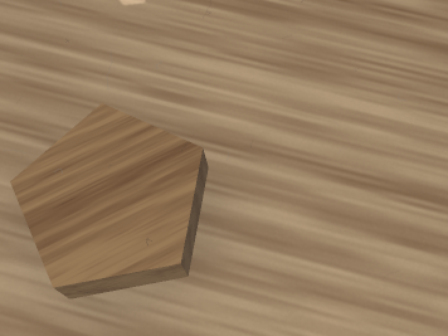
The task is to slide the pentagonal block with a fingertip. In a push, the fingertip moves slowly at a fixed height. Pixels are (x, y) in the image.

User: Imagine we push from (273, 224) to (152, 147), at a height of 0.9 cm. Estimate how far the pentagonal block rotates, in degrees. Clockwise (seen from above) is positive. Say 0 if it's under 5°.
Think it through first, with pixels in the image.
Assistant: In the image, it goes mostly left.
The center of mass is at (116, 202).
The push's line passes above the center of mass.
Pushing left, above the center of mass, turns it counterclockwise.
Answer: -29
